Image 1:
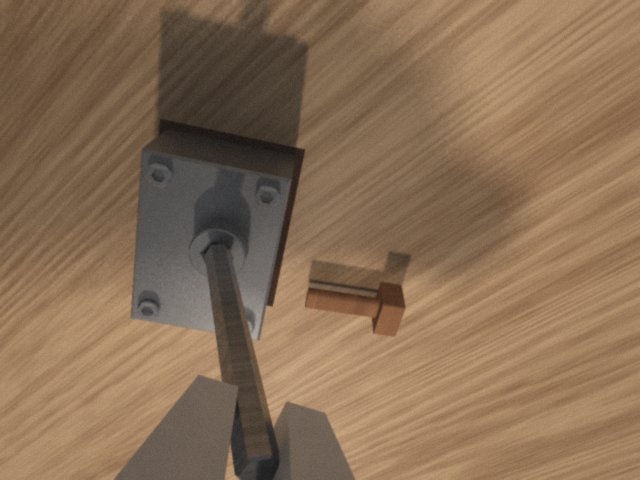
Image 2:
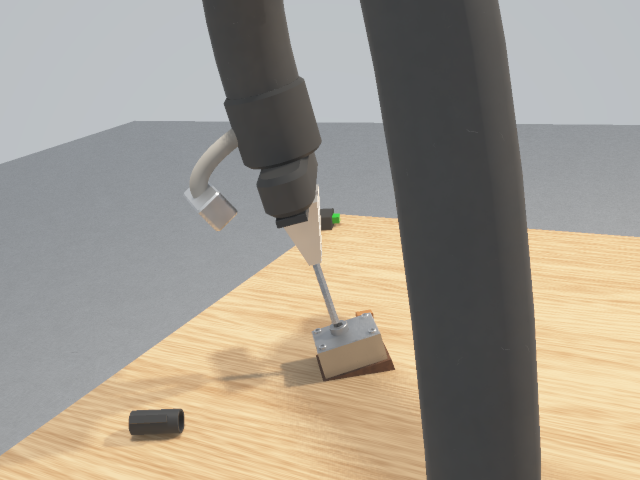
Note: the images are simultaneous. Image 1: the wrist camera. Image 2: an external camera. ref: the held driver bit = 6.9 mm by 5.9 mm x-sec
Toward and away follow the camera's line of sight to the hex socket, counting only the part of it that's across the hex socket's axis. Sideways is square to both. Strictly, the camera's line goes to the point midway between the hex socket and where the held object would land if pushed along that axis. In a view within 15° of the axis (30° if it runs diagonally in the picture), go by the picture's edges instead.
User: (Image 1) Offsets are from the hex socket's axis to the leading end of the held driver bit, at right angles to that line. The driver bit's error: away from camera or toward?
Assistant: Toward the camera.

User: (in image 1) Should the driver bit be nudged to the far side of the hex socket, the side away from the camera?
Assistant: Yes

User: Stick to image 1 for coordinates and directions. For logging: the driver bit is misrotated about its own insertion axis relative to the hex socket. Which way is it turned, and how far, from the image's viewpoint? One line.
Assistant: counterclockwise 7.0 degrees

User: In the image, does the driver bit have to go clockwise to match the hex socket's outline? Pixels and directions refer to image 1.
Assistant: Yes.

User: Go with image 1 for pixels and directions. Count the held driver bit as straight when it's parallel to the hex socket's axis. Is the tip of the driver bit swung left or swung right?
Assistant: It's swung left.

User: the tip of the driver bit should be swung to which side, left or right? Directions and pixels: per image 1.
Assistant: right
